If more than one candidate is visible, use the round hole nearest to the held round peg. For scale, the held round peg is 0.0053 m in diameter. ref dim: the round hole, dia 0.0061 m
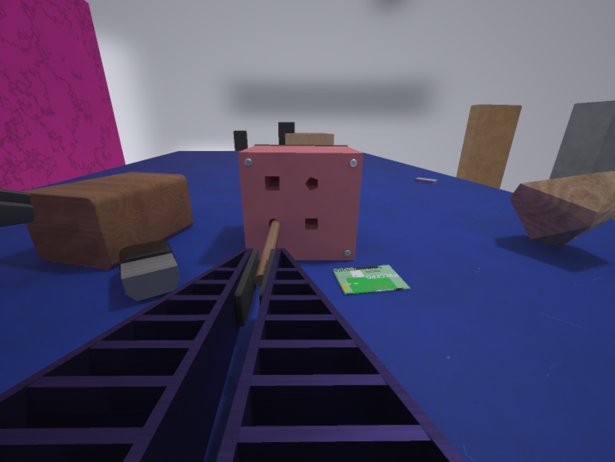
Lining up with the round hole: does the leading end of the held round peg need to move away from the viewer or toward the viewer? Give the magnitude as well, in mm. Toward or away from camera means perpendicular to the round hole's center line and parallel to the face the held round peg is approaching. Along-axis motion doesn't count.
0 mm

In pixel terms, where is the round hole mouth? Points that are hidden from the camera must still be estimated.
(273, 224)

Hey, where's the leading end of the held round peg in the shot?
(275, 224)

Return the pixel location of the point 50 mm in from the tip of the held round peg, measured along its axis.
(265, 262)

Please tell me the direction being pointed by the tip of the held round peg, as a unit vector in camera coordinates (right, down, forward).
[-0.02, -0.35, 0.93]

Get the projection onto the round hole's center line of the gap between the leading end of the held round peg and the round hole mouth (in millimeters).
0 mm

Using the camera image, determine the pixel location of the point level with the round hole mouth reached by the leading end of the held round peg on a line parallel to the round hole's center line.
(275, 223)

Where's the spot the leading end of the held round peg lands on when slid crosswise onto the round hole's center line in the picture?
(273, 224)
